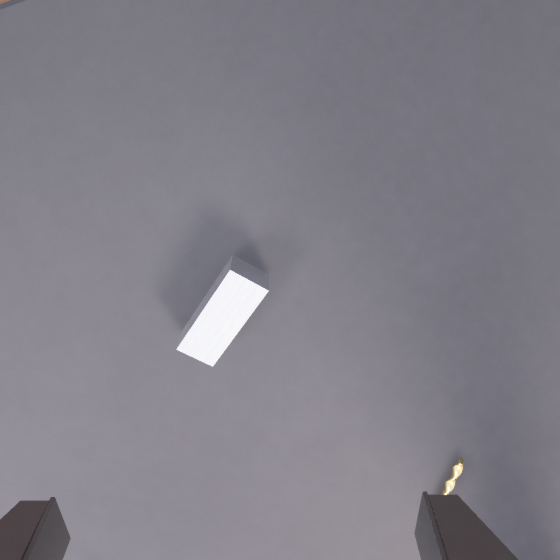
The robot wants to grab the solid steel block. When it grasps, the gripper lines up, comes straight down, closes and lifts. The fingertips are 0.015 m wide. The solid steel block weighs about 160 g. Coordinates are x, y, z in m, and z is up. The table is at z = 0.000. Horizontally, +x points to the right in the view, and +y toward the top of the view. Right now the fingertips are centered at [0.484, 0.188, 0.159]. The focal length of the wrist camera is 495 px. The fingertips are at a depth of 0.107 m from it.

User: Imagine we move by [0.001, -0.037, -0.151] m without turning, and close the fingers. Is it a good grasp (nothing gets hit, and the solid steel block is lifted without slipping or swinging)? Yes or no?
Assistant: Yes

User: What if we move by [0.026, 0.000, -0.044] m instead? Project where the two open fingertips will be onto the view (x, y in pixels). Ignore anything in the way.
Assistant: [207, 379] and [469, 375]

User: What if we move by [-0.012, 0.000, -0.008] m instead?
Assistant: [25, 485] and [358, 480]
